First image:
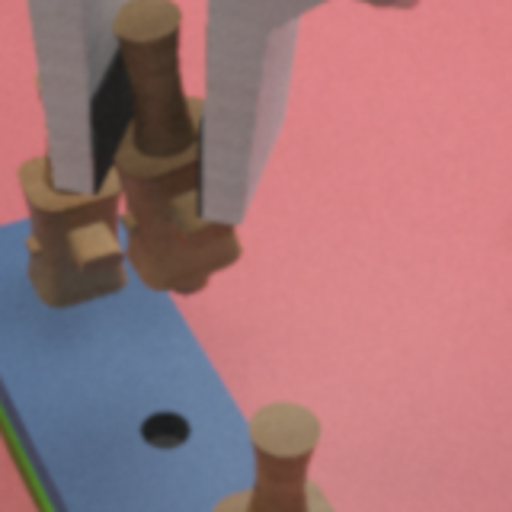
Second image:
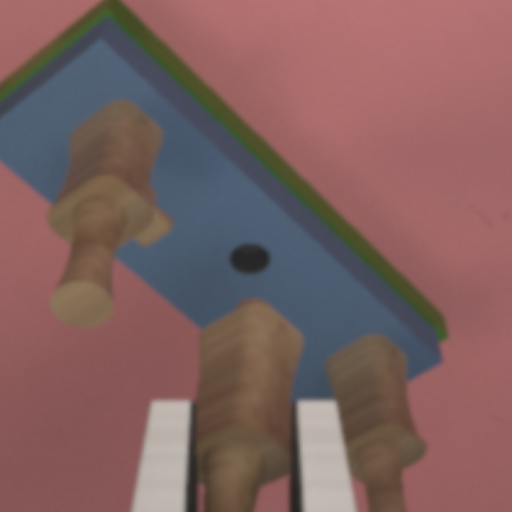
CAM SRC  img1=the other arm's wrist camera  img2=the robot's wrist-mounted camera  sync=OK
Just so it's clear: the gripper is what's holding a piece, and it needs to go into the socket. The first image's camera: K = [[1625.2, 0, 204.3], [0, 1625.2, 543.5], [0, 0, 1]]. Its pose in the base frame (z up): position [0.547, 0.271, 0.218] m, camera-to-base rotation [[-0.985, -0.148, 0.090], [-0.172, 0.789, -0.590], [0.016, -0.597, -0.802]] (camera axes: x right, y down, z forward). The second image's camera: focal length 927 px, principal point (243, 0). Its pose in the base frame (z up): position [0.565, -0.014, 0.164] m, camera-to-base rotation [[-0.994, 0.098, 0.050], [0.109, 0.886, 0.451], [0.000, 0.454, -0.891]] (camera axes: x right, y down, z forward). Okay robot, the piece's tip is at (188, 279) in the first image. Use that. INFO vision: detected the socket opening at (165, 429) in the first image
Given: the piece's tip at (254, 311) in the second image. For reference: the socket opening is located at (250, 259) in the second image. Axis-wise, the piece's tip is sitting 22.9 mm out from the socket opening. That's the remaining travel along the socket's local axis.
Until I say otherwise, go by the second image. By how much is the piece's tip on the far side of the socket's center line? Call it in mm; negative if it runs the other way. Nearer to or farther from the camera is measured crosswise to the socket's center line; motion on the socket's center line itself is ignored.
-9.7
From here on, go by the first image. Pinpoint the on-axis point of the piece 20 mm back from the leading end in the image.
(171, 175)
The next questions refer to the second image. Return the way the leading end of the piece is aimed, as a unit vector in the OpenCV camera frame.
[0.11, -0.50, 0.86]
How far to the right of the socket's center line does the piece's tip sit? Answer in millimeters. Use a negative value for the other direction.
+0.7
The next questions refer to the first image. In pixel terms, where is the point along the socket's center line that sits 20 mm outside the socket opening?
(165, 339)
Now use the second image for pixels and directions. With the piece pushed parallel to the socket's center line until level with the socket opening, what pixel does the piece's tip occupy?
(253, 219)
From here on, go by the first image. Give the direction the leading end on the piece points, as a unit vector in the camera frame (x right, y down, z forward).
[0.11, 0.58, 0.81]
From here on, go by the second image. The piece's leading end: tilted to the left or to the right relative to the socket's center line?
right
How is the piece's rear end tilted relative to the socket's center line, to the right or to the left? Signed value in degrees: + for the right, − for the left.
-7
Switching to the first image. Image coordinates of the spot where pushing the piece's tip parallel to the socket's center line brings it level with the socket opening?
(187, 385)
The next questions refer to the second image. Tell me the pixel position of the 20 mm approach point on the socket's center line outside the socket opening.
(250, 340)
